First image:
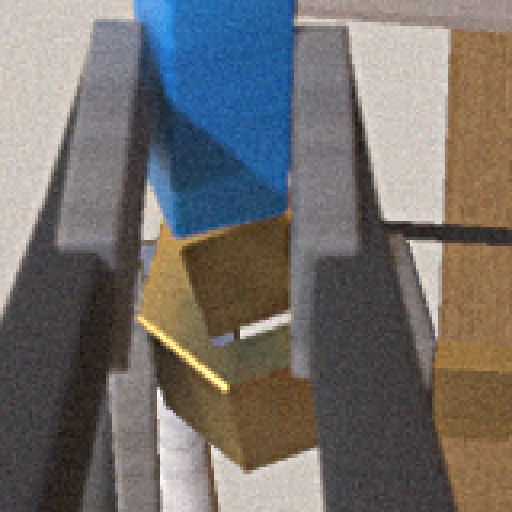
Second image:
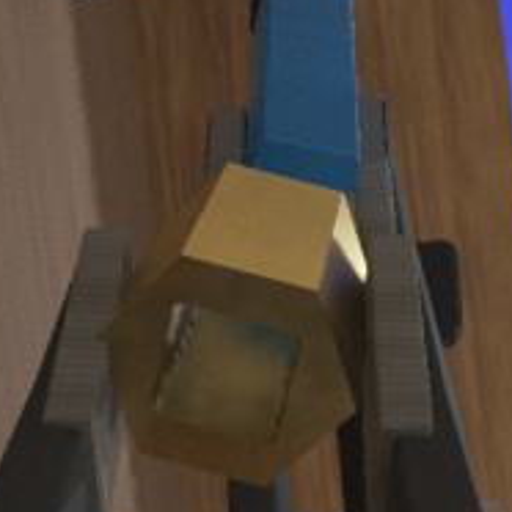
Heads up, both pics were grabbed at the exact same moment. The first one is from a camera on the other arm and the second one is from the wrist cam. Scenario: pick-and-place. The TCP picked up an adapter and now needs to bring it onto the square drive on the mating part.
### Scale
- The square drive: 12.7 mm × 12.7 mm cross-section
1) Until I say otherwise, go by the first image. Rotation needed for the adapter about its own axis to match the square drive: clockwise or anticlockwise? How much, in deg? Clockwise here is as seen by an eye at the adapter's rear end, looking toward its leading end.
Clockwise, 1 degree
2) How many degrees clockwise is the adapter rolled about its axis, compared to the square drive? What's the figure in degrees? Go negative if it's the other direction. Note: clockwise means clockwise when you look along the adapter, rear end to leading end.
-1
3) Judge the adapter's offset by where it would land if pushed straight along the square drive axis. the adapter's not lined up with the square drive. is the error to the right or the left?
to the right
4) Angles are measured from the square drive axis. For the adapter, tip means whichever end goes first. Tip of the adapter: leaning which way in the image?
Left
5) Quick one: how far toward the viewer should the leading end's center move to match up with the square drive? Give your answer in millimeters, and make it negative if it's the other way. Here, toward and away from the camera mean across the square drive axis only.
-0.3
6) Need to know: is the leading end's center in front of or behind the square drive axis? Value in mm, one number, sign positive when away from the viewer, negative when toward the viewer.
-0.3
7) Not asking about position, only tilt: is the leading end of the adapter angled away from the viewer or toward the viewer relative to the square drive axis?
Toward
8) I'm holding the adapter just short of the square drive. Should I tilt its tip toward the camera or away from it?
Away from the camera.
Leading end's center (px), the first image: [251, 277]
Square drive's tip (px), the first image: [213, 184]
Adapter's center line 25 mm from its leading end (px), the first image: [266, 367]
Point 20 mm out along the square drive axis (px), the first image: [214, 310]
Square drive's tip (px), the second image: [299, 190]
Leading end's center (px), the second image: [264, 266]
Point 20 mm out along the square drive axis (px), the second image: [298, 294]
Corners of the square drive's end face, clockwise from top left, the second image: [260, 138], [362, 158], [336, 238], [239, 220]
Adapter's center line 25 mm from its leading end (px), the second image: [226, 370]
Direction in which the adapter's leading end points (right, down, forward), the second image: [0.15, -0.41, 0.90]
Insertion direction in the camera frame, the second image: [0.03, -0.63, 0.77]
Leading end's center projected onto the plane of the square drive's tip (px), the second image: [267, 194]
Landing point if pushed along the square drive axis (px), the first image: [252, 187]
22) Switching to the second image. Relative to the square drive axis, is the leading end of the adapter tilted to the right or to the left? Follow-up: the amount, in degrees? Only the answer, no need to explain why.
Right, 7 degrees
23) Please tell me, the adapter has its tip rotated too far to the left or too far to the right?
Too far to the right.
